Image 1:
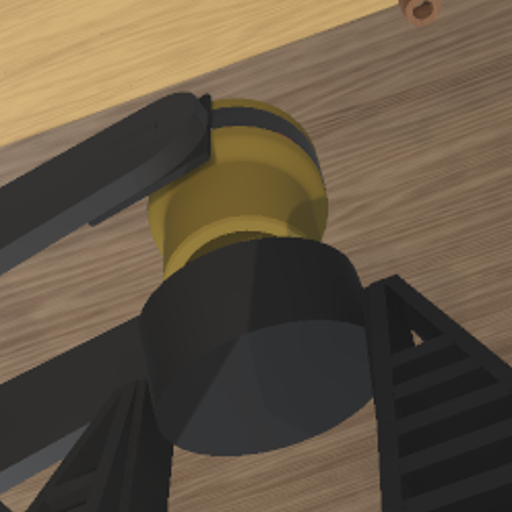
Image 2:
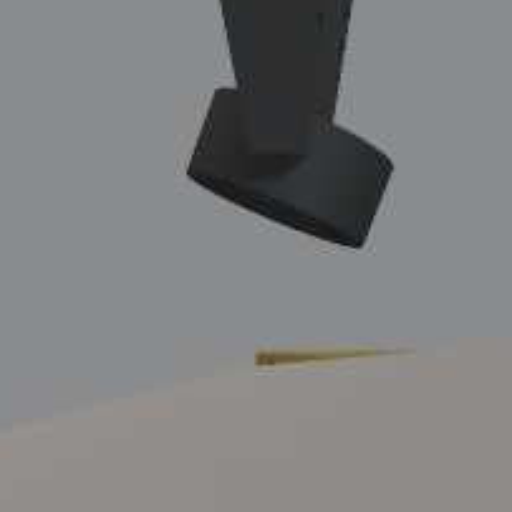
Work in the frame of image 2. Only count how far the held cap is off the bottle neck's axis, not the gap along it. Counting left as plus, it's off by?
11 mm
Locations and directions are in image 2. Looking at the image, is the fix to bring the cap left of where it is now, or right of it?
The fix is to bring it right.
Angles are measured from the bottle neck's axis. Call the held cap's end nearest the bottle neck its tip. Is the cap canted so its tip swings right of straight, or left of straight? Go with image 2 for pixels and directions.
Left
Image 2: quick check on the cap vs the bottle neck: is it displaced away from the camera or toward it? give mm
away from the camera, 6 mm
